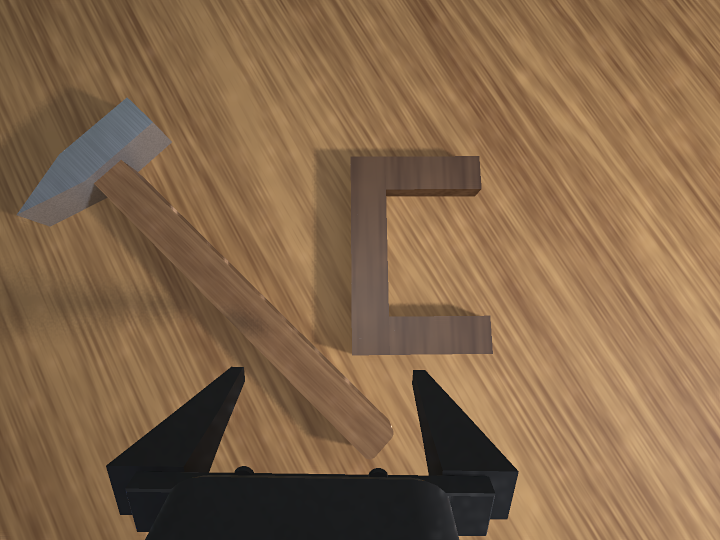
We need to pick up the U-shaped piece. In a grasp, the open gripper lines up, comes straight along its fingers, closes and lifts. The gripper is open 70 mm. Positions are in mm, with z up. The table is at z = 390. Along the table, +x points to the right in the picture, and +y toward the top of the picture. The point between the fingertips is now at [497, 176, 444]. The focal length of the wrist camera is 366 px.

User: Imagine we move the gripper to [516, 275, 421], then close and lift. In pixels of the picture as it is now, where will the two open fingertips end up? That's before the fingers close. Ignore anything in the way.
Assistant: [304, 172] and [437, 176]

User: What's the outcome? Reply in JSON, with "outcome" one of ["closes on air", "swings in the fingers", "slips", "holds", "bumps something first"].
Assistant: {"outcome": "closes on air"}

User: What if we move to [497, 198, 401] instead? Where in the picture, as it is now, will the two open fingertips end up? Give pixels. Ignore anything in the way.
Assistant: [270, 323] and [398, 325]

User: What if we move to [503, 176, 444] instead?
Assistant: [259, 373] and [427, 376]
